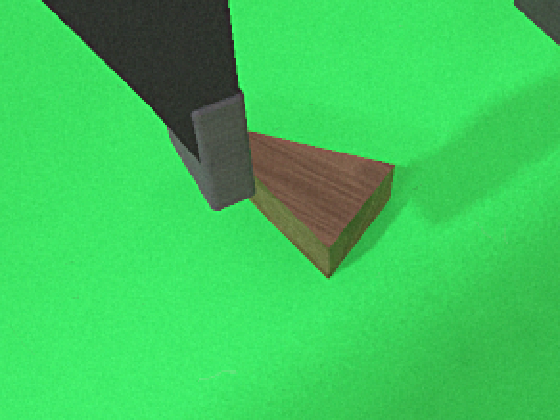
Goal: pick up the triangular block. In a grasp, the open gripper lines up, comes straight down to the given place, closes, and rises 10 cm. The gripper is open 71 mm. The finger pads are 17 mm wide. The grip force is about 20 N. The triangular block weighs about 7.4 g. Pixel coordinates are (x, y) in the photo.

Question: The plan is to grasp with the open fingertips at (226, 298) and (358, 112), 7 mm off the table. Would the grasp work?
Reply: Yes.
